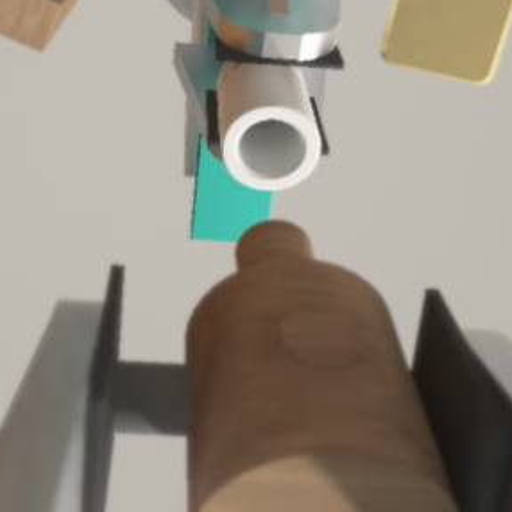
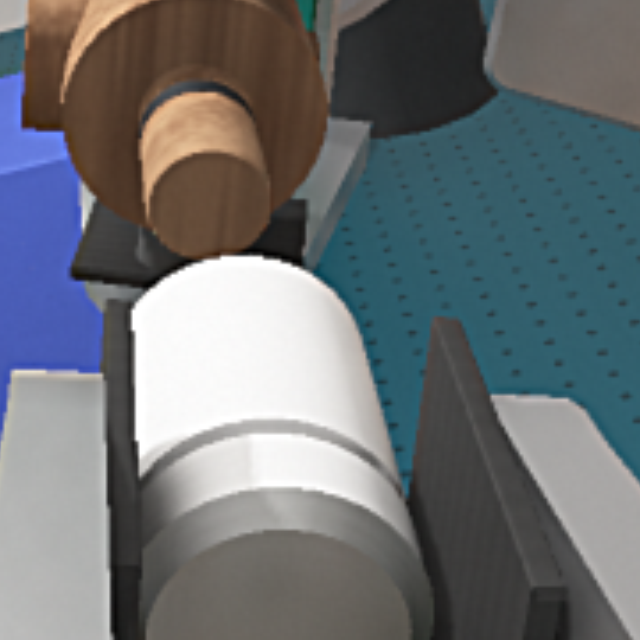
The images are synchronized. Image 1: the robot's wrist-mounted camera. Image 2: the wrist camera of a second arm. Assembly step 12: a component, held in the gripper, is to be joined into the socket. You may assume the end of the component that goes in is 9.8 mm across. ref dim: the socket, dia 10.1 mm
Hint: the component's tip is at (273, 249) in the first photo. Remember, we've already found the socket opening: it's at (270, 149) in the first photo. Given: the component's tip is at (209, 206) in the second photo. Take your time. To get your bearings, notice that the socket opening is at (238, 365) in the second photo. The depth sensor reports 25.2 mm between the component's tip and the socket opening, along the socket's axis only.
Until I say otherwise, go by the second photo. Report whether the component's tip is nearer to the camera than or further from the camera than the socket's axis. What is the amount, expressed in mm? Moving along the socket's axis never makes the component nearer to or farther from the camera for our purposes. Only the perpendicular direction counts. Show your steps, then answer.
The second photo: tip at (209, 206), socket at (238, 365)
The first photo: tip at (273, 249), socket at (270, 149)
Let g be the gap along the axis, d the offset away from the second photo's camera, and s the offset to the right in the second photo
s ≈ -0.5 mm
In the second photo it looks 11.9 mm out along the axis: 0.53 g - 0.85 d = 11.9
In the first photo it looks -1.8 mm across the axis (right is positive): -0.89 d + 0.45 s = -1.8
Solving: g = 25.3 mm, d = 1.8 mm
Answer: Further, 1.8 mm
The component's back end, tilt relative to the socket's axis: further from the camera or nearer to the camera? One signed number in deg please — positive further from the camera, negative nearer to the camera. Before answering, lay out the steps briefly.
Tip at (209, 206)
30 mm back along its center line: (185, 54)
If it were straight, that would be at (189, 61)
The difference has a component of 7.6 px nearer to the camera
At about 9.95 px/mm, that's 7.6 / 9.95 = 0.8 mm
Its back end leans asin(0.8 / 30) = 2° that way, so its tip points further from the camera
Answer: -2
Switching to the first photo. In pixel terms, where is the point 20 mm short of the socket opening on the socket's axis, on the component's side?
(283, 225)
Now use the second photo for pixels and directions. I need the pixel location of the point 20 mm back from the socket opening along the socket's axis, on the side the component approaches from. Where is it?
(217, 216)
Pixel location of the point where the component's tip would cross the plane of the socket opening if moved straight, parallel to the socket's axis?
(234, 391)
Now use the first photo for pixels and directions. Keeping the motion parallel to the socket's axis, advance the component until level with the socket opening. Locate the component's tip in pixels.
(258, 148)
